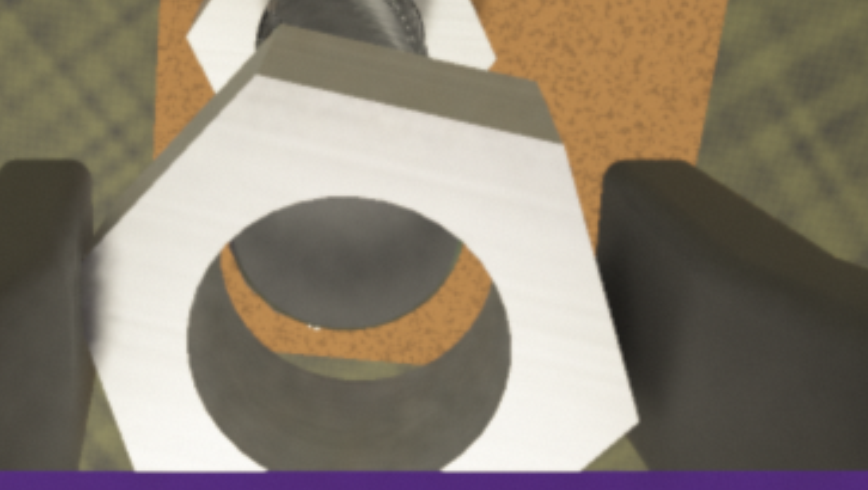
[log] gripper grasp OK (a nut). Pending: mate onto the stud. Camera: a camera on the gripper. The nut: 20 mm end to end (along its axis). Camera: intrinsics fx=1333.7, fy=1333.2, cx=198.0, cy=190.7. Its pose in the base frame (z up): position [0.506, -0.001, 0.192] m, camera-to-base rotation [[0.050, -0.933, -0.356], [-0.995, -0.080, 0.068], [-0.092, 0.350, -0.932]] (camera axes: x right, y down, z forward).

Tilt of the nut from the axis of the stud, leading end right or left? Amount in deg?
2.9 deg right
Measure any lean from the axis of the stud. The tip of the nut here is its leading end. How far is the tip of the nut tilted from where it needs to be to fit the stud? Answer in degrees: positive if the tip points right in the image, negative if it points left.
+2.9°
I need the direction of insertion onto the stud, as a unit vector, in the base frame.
[0.00, 0.00, -1.00]
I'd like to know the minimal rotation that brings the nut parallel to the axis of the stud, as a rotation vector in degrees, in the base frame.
[3, -3, 0]
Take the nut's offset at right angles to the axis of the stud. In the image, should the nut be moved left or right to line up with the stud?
Left
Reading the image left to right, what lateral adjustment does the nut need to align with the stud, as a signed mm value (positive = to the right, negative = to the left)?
-1 mm
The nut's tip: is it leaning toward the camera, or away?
away
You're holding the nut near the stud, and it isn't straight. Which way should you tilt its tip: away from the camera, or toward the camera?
toward
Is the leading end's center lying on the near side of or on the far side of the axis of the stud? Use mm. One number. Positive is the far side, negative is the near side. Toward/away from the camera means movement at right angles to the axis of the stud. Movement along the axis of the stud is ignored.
0
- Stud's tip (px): [345, 226]
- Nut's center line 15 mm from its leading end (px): [348, 322]
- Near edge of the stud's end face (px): [341, 118]
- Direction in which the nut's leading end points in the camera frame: [0.15, -0.30, 0.94]
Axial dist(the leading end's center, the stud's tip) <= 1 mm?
No
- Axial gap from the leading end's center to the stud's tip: 8 mm
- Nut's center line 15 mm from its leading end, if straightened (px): [358, 331]
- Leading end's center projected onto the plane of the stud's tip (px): [353, 222]
